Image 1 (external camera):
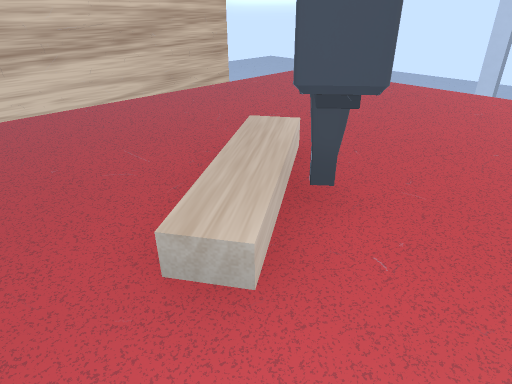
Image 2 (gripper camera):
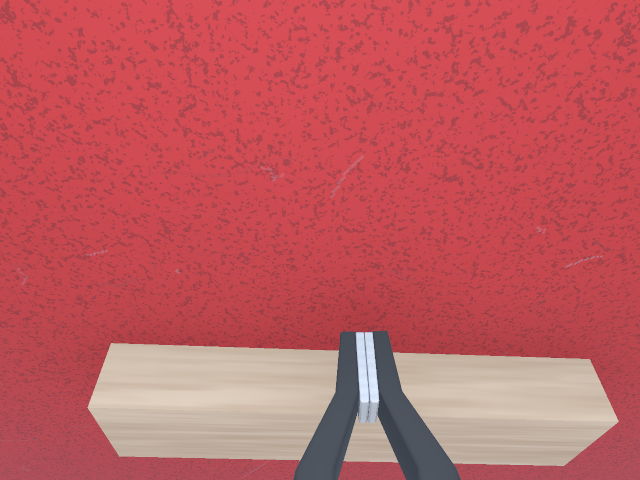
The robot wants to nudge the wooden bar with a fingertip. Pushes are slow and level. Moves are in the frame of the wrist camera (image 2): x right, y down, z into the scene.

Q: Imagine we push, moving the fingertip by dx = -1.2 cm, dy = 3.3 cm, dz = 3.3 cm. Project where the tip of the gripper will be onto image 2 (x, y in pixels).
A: (322, 411)

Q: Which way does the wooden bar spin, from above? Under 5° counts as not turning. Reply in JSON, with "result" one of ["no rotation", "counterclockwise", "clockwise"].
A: {"result": "counterclockwise"}

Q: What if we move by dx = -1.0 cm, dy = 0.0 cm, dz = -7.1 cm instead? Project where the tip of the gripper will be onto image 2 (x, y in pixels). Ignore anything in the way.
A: (343, 448)

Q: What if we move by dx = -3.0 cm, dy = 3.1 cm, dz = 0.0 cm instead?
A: (267, 444)
